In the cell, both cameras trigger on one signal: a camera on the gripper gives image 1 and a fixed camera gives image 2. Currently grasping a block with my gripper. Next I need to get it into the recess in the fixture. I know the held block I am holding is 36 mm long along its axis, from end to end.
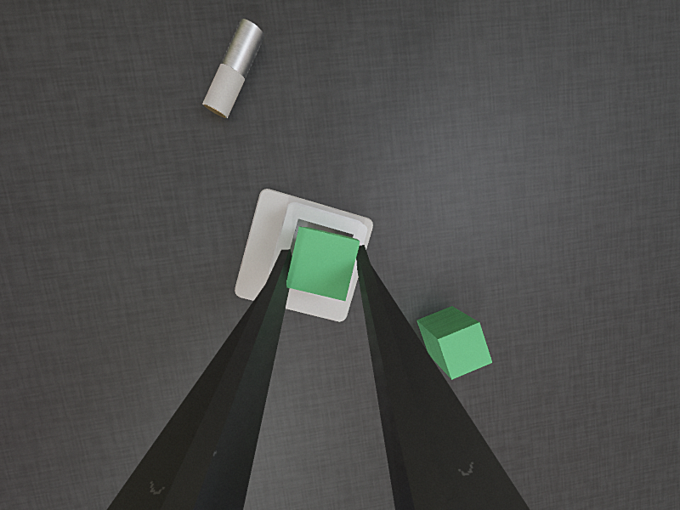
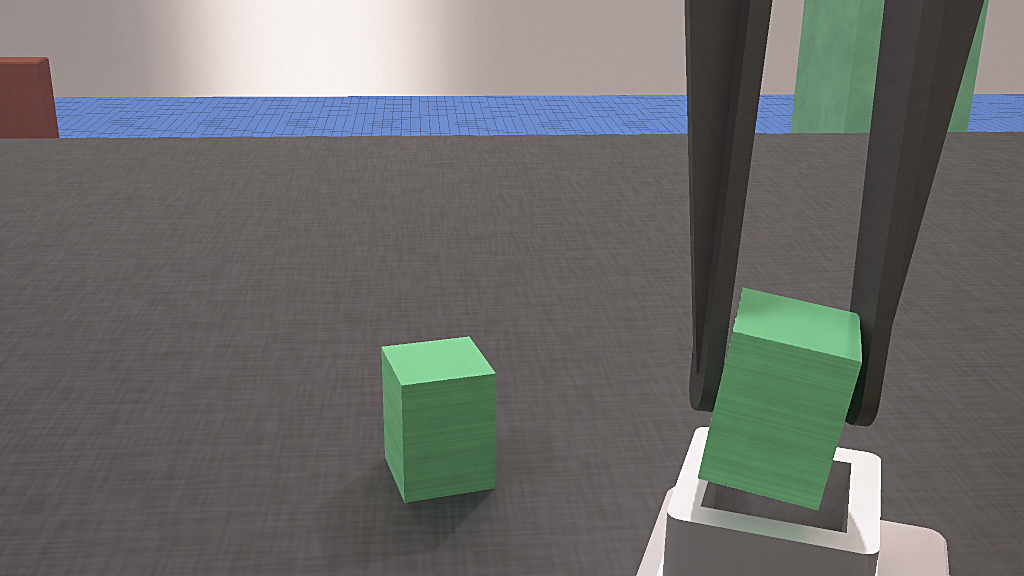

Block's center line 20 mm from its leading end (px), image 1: [324, 260]
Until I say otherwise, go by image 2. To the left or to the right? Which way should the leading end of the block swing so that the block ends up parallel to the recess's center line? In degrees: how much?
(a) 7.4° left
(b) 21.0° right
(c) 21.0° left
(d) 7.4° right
d
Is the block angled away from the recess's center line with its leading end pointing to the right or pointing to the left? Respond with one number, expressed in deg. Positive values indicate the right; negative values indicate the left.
-7.4
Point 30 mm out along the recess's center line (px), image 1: [321, 261]
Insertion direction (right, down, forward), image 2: [-0.01, 0.93, 0.36]
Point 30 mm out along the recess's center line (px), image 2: [792, 362]
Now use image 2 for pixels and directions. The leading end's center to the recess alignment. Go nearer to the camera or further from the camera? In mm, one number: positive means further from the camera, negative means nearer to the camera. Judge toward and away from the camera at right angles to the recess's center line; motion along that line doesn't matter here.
-0.1
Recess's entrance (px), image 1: [318, 254]
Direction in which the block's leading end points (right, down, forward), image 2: [-0.14, 0.91, 0.39]
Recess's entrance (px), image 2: [778, 483]
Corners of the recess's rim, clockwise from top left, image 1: [298, 218], [353, 234], [338, 288], [282, 274]
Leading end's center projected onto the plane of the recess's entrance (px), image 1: [326, 256]
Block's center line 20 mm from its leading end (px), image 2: [781, 386]
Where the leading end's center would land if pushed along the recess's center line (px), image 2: [759, 480]
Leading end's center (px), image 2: [760, 464]
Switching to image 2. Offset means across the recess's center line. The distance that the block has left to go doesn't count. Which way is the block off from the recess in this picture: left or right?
left
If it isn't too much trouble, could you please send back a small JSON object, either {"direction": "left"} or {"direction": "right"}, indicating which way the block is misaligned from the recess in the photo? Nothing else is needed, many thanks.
{"direction": "left"}
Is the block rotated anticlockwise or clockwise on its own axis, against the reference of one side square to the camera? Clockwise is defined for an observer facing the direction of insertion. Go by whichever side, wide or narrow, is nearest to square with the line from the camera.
Anticlockwise
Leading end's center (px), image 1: [327, 257]
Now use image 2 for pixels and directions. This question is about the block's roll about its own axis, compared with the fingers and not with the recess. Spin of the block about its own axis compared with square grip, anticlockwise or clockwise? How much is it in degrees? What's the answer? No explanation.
16.7° clockwise
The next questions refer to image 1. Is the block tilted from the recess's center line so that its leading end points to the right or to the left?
Right
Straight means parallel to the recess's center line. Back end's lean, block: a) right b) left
b
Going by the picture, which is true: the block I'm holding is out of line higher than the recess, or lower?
lower
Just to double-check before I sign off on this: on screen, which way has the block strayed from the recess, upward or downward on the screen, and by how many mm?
Downward, 1.1 mm
